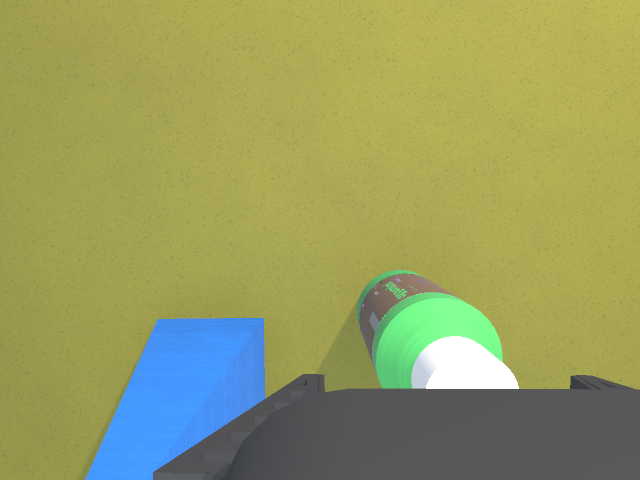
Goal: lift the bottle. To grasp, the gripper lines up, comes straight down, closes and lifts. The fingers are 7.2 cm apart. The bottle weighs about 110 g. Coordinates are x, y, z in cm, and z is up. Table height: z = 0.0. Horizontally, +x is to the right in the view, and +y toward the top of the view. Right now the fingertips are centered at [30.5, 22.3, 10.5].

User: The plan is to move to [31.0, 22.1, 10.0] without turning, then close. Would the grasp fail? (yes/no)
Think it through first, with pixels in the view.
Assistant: Open fingertips: [338, 384] and [573, 385]
Their height above the table: 10.0 cm
Way in: clear.
The fingers overlap it by 0.7 cm from their tips.
Width at the pads: 2.7 cm
Once gripped, the pads press on it head-on.
Weight: about 110 g
Center of mass: [420, 337], 0.1 cm horizontally from the middle of where it's gripped
The pads can hold that.
Answer: no

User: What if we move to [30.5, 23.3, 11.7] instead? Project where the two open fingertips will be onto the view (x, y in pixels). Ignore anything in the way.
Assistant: [324, 367] and [598, 368]

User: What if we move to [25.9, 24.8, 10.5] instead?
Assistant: [161, 303] and [411, 305]

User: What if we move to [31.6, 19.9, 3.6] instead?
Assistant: [343, 374] and [497, 374]

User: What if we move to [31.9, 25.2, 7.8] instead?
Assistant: [361, 275] and [563, 276]

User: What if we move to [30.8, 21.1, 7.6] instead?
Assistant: [330, 384] and [526, 385]

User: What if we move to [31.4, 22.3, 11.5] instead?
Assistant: [355, 399] and [621, 401]

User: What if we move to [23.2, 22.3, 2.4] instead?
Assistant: [170, 316] and [317, 317]
